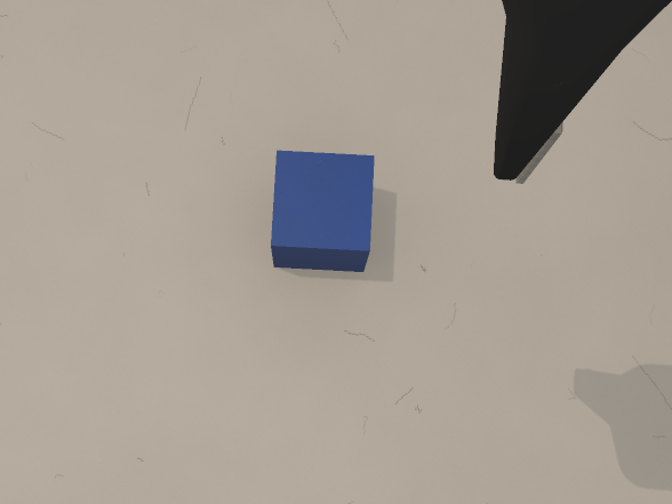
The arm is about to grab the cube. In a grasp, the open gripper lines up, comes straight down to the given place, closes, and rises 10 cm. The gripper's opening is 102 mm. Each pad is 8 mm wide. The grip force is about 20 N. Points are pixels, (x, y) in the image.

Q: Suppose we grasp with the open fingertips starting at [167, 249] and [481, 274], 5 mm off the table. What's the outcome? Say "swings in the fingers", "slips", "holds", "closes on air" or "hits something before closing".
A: holds
